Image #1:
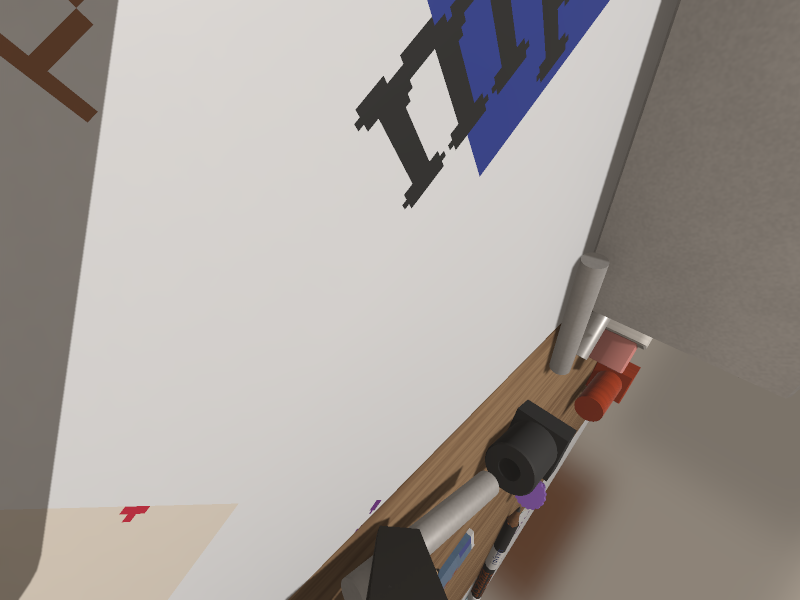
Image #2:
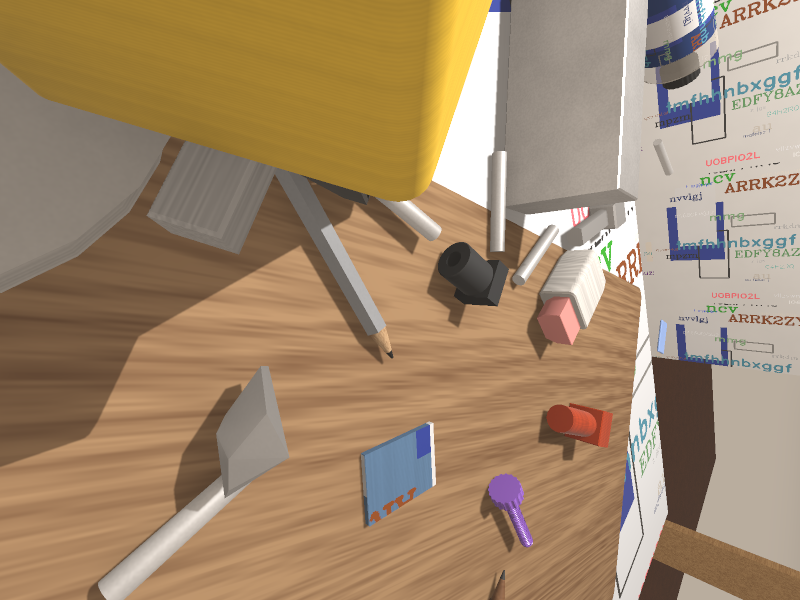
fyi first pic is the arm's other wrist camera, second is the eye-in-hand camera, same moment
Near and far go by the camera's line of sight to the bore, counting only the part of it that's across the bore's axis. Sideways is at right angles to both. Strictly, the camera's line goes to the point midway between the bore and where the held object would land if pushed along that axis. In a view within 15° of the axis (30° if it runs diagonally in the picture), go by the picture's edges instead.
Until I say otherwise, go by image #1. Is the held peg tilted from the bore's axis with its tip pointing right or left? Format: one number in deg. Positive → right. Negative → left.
4

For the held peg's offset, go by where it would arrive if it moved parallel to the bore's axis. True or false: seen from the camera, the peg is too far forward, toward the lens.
True

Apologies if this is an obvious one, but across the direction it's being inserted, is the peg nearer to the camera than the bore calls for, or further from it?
nearer
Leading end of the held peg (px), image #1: (487, 483)
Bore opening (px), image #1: (509, 469)
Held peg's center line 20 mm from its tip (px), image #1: (434, 528)
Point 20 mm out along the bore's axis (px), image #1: (469, 513)
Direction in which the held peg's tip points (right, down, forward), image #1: [0.70, -0.12, 0.70]
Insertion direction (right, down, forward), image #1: [0.65, -0.17, 0.74]
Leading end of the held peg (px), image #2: (434, 233)
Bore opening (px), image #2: (453, 259)
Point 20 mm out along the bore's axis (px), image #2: (418, 228)
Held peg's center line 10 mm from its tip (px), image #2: (414, 217)
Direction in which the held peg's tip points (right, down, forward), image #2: [0.70, 0.44, 0.57]
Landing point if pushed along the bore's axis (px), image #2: (454, 251)
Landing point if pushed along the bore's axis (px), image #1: (510, 459)

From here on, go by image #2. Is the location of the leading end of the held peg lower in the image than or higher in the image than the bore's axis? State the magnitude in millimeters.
2 mm higher

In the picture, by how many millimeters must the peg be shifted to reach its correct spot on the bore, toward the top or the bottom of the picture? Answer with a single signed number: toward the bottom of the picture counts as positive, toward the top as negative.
+2 mm
